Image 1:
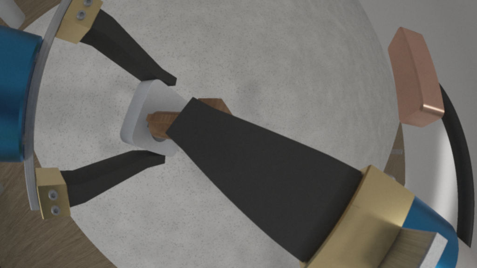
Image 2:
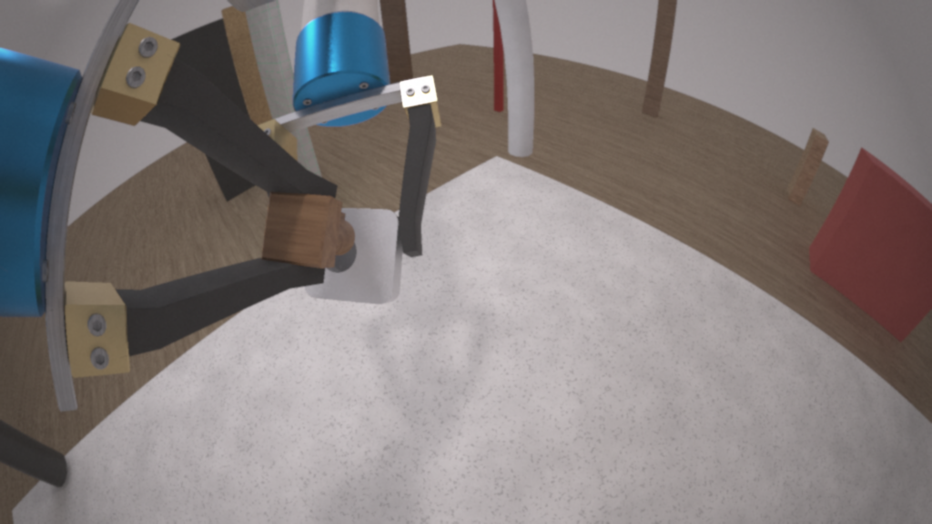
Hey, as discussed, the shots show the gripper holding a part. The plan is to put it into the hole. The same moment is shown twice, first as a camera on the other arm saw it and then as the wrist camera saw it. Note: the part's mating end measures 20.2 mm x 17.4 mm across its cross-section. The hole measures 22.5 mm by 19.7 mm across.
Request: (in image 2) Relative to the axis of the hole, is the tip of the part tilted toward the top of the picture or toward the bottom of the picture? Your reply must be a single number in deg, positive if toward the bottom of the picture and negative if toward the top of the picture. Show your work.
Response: Tip at (338, 237)
30 mm back along its center line: (313, 232)
If it were straight, that would be at (310, 227)
The difference has a component of 4.2 px toward the bottom of the picture
At about 2.54 px/mm, that's 4.2 / 2.54 = 1.7 mm
Its rear end leans asin(1.7 / 30) = 3° that way, so its tip points toward the top of the picture
Answer: -3
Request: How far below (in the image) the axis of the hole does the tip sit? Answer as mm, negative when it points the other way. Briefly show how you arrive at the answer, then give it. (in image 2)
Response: Tip at (338, 237), hole at (337, 252)
Gap along the axis ≈ 3.5 mm
Pushed straight in, it lands at (340, 238)
Its miss has a component of 14.5 px toward the top of the picture
Scale that way ≈ 2.06 px/mm
Offset = 14.5 / 2.06 = 7.0 mm
Answer: -7.0
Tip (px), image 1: (158, 124)
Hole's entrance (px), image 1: (161, 128)
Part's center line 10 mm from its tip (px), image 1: (169, 125)
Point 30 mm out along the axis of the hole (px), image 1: (194, 133)
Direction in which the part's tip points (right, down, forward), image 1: [-0.95, -0.10, 0.31]
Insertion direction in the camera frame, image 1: [-0.91, -0.13, 0.39]
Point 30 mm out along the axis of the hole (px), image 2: (310, 245)
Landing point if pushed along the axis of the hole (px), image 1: (154, 123)
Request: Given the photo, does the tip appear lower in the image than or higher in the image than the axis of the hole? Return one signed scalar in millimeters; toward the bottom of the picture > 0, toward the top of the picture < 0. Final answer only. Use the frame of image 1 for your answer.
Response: -2.3
